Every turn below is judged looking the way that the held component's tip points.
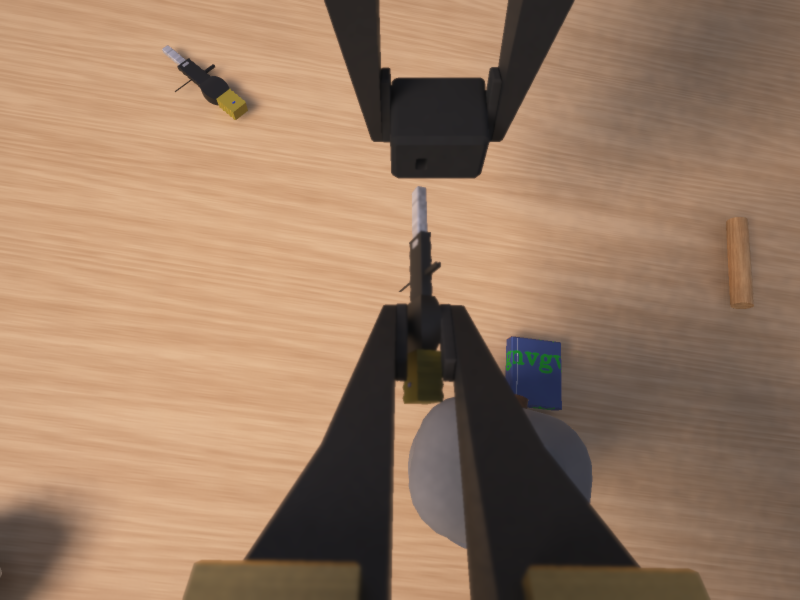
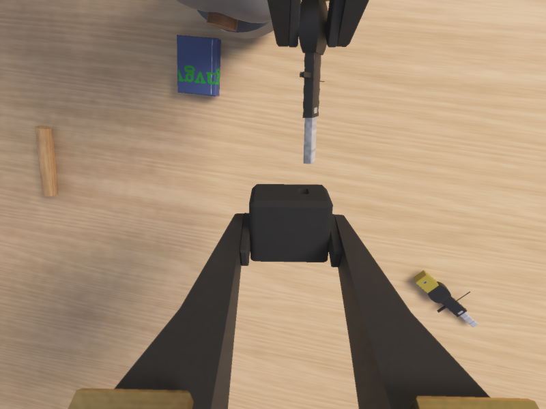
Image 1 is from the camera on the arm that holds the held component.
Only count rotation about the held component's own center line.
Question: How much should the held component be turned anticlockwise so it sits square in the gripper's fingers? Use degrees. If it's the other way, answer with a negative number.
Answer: +21

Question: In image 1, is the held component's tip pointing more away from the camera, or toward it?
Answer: away
